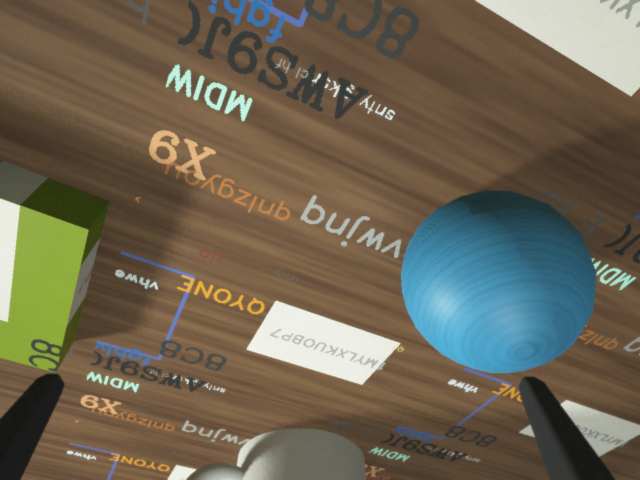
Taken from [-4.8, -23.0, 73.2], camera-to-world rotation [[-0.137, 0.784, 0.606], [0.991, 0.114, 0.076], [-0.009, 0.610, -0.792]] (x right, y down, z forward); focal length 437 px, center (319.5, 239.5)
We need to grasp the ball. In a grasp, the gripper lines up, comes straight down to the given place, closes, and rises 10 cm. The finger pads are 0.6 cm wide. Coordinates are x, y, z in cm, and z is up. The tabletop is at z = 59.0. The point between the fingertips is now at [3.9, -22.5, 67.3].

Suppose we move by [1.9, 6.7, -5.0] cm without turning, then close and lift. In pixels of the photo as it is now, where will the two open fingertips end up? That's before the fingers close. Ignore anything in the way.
[335, 307] and [630, 309]

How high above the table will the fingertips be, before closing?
3.3 cm

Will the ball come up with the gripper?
Yes
